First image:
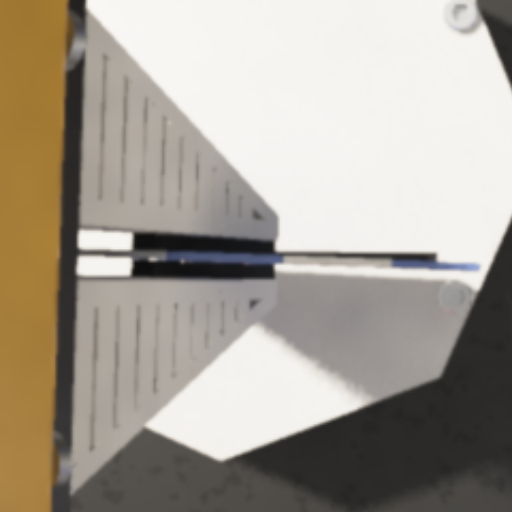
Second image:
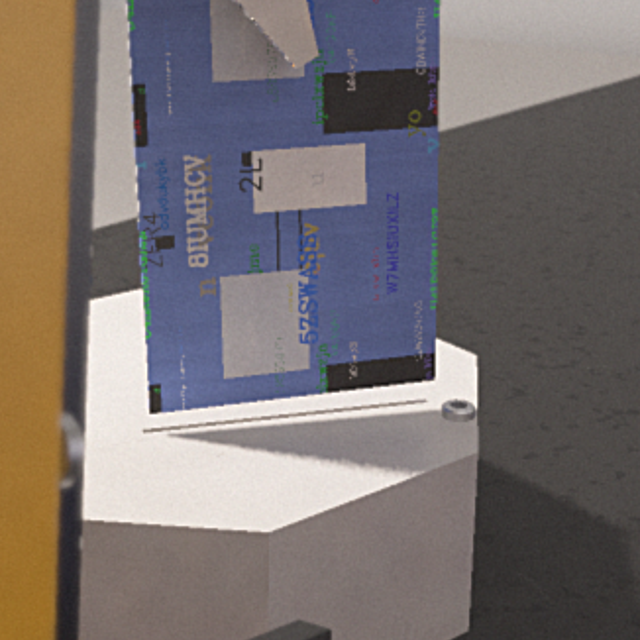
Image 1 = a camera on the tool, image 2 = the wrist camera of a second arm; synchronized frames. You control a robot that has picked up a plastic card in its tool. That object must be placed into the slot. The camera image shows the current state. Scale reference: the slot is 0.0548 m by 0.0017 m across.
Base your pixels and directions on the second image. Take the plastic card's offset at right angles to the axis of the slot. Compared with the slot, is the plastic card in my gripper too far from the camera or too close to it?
It's too close to the camera.
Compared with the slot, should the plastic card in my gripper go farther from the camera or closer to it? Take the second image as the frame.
It should go farther from the camera.
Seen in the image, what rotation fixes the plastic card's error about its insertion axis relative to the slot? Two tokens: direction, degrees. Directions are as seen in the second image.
anticlockwise 2
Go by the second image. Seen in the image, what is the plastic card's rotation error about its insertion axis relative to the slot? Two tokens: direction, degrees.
clockwise 2
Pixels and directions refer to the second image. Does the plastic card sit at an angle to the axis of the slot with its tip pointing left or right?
right
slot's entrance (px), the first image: (295, 255)
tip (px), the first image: (297, 262)
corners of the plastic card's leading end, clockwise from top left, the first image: (165, 255), (434, 265), (434, 270), (165, 260)
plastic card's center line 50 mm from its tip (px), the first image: (262, 260)
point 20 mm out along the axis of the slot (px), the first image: (286, 253)
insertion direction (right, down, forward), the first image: [0.11, -0.02, 0.99]
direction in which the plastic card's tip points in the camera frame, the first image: [0.14, -0.02, 0.99]
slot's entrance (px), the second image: (289, 415)
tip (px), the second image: (295, 396)
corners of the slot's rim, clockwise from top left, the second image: (145, 429), (423, 399), (426, 402), (147, 433)
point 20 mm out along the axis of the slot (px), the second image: (290, 314)
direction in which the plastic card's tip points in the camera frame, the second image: [0.01, 0.96, 0.28]
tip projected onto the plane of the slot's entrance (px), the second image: (295, 418)
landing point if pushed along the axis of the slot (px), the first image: (298, 262)
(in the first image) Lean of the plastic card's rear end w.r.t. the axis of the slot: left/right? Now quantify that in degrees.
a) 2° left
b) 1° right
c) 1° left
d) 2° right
a
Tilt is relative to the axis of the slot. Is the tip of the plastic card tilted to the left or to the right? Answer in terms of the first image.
The tip is tilted to the right.
